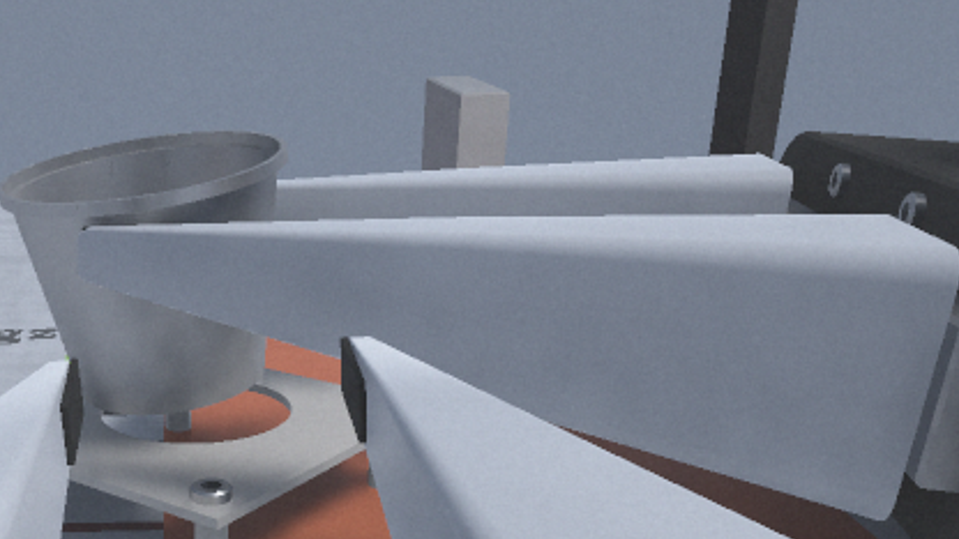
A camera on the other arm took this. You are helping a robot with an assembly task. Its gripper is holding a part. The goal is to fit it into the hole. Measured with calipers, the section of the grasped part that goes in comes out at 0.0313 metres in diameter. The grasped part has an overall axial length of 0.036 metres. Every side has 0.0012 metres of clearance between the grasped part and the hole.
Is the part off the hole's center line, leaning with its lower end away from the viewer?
yes

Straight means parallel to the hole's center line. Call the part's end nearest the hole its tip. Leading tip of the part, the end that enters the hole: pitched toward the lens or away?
Away

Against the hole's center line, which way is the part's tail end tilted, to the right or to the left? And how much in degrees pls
left, 7 degrees

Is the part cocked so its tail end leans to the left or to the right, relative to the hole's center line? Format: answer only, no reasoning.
left

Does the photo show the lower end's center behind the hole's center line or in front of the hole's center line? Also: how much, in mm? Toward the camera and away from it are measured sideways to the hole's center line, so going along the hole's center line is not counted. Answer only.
in front, 4.5 mm

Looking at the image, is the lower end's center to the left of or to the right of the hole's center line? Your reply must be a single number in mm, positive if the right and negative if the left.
-3.8

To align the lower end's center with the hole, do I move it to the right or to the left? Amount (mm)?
right, 3.8 mm
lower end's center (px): x=172, y=377
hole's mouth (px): x=195, y=408
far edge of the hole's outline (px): x=194, y=378
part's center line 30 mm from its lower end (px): x=146, y=203
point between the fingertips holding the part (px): x=120, y=228
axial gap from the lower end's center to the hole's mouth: 7.3 mm
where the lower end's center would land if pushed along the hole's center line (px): x=173, y=417
